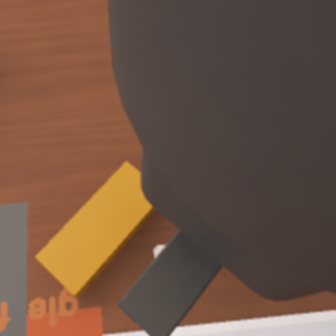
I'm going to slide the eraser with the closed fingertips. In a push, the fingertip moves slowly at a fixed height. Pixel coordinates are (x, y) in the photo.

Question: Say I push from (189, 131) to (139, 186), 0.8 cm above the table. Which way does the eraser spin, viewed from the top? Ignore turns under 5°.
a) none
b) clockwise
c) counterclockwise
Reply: a
